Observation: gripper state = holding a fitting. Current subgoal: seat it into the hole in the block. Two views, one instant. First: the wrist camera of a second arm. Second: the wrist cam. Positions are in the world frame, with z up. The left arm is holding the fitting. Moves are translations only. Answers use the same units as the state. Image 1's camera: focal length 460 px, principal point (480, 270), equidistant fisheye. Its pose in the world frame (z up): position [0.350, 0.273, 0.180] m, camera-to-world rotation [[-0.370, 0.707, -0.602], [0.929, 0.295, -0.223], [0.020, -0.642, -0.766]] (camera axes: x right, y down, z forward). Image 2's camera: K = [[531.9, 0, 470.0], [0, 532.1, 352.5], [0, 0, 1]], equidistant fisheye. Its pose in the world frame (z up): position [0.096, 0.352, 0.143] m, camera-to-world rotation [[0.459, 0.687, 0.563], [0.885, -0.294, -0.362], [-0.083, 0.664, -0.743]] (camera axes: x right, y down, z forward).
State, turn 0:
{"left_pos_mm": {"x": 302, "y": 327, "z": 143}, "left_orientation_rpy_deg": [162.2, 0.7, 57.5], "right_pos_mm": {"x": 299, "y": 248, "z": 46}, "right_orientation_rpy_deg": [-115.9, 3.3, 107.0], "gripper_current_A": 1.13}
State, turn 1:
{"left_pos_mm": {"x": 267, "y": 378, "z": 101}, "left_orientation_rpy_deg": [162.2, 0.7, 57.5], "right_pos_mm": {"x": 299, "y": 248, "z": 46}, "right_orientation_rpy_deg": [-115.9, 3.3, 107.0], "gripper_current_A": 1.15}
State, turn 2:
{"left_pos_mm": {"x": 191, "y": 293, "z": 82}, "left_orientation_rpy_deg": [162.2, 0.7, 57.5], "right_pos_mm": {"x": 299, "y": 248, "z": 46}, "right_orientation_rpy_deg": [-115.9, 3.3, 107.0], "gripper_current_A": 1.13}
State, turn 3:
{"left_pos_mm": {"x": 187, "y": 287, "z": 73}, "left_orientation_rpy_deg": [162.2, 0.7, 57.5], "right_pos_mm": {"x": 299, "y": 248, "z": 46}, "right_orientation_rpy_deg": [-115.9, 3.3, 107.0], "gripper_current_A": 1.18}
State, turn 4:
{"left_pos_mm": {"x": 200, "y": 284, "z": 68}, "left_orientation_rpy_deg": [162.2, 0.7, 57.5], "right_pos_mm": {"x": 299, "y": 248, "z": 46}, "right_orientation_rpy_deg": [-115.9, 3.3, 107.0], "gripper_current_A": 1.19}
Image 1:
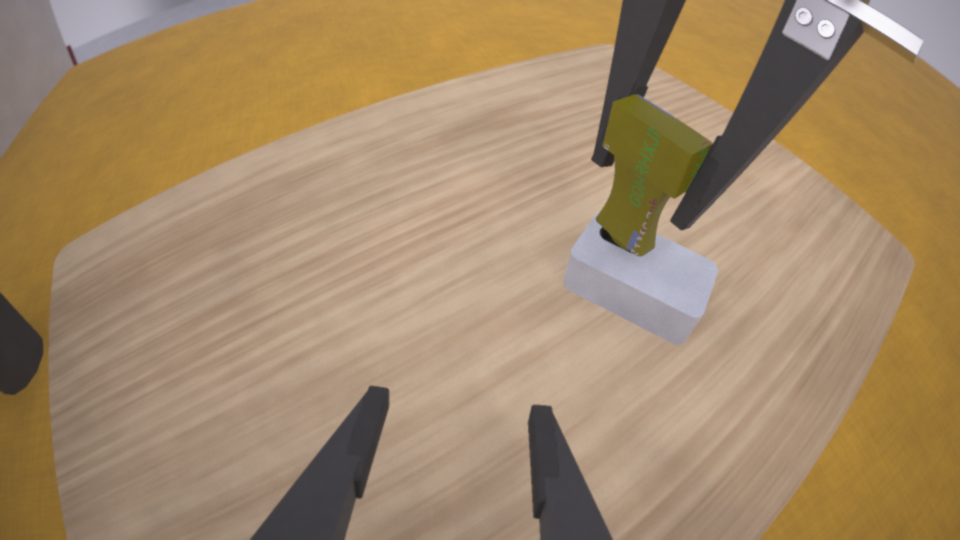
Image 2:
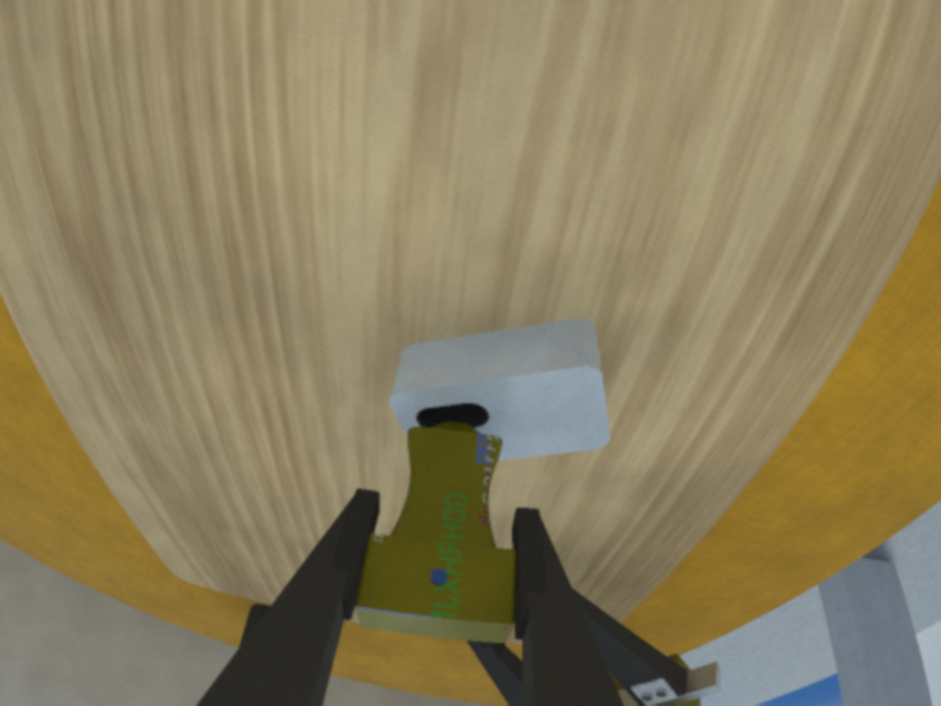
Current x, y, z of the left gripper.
{"x": 200, "y": 284, "z": 68}
